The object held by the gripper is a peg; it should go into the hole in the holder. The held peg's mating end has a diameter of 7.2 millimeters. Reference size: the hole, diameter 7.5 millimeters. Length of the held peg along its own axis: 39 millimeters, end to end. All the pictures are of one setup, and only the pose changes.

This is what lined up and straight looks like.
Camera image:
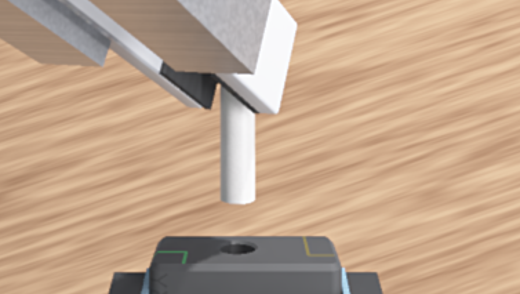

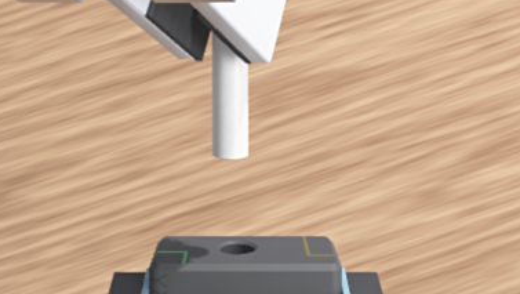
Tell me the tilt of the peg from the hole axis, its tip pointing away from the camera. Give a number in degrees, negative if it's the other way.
0

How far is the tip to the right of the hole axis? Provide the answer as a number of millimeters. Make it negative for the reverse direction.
-1.5

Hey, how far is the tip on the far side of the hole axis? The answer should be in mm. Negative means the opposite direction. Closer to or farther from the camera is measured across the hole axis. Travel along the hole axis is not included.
-5.9

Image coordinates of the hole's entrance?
(237, 247)

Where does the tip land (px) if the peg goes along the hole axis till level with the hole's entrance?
(229, 257)

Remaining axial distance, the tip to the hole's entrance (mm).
20.8 mm

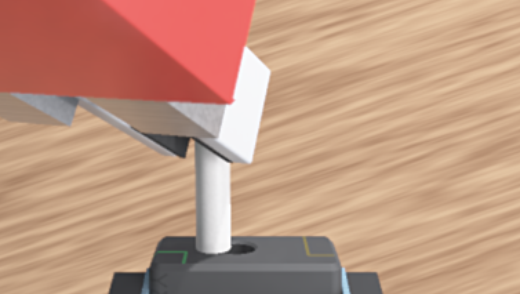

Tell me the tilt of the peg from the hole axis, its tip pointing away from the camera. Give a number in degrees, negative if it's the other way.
0

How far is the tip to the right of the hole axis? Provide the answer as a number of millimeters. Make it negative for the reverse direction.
-5.0

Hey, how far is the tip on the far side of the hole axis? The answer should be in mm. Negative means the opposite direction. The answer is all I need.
-0.5

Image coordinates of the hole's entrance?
(237, 247)

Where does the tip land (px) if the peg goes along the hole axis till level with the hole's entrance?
(213, 248)

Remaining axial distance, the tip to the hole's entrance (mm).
0.2 mm

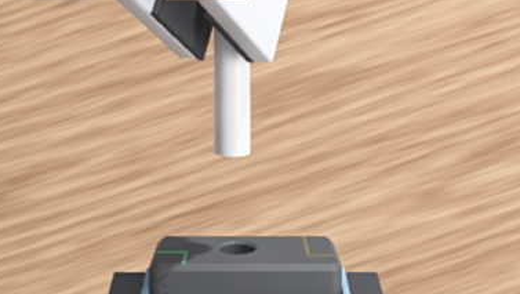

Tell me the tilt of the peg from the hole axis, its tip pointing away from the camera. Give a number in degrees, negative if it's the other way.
0

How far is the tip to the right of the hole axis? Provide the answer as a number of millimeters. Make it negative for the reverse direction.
-1.2

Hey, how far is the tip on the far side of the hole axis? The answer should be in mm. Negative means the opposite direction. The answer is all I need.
-3.8

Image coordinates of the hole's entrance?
(237, 247)

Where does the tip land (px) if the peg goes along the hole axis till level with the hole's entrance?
(231, 253)

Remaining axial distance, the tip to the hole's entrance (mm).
20.7 mm
